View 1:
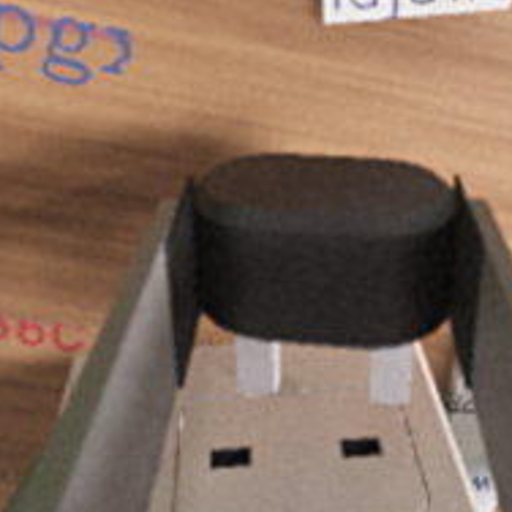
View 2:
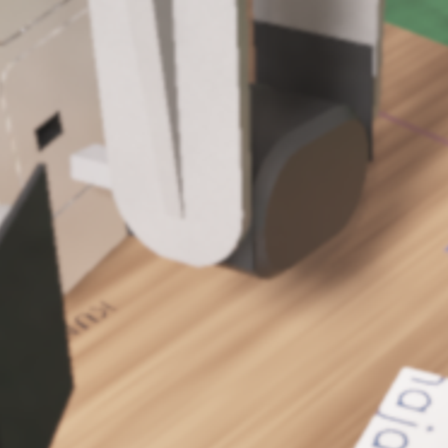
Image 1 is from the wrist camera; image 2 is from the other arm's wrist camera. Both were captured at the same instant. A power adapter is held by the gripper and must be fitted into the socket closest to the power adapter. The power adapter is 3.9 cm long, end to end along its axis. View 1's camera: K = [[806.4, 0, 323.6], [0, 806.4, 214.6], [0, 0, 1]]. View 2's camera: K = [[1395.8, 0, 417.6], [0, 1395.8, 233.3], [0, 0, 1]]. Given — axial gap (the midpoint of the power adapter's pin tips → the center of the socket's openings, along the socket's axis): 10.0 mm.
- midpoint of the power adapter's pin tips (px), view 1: (324, 392)
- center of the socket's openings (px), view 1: (296, 452)
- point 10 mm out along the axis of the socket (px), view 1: (295, 405)
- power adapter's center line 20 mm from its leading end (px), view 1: (324, 289)
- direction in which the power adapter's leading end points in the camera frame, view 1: [0.00, 0.89, 0.45]
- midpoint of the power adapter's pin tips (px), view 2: (121, 141)
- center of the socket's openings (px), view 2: (87, 100)
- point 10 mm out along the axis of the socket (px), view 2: (135, 112)
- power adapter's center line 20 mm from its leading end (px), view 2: (221, 167)
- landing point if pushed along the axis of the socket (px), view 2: (73, 128)
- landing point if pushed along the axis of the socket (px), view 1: (324, 438)

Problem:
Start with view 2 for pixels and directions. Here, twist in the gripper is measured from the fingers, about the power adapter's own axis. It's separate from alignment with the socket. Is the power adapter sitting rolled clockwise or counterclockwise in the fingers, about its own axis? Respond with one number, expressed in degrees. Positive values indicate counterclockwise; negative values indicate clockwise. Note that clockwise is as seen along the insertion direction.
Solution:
-8

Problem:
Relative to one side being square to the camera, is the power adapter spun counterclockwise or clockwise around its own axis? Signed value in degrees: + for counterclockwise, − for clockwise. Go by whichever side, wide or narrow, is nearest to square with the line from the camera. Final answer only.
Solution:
25

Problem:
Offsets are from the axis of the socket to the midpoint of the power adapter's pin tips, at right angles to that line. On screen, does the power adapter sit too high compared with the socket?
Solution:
No

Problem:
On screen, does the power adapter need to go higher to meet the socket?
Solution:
Yes

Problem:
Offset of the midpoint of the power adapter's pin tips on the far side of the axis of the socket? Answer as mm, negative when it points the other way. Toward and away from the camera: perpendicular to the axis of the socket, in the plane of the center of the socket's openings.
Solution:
-2

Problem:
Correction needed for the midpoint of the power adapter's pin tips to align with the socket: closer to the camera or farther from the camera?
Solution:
farther

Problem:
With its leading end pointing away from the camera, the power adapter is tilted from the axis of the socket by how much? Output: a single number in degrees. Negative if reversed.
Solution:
0

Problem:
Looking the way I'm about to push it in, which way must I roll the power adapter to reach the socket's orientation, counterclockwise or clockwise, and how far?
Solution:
Counterclockwise, 14°.
